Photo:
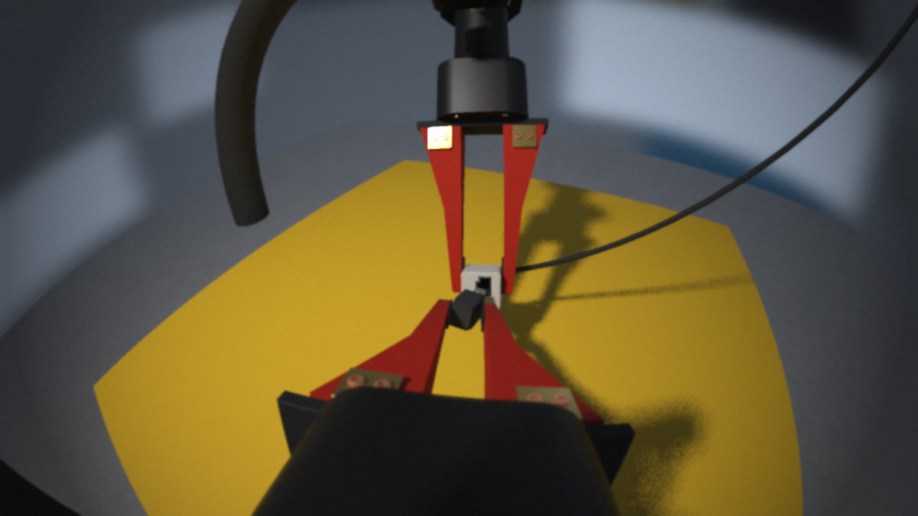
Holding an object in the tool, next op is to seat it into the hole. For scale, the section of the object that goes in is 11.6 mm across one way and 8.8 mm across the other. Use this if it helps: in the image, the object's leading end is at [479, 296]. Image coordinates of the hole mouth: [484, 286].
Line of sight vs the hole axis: 17°
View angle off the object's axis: 26°
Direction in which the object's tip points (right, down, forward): [0.36, -0.21, 0.91]
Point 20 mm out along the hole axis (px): [482, 295]
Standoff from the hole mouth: 10.6 mm
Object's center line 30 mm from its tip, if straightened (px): [474, 312]
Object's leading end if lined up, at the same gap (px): [483, 290]
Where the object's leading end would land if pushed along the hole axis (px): [481, 291]
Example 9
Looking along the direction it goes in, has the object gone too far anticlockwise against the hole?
No
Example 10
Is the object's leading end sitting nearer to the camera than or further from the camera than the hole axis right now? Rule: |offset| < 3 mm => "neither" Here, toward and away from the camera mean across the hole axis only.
Further
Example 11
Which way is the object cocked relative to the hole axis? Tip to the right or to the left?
Right
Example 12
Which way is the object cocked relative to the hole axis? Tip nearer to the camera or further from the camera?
Nearer
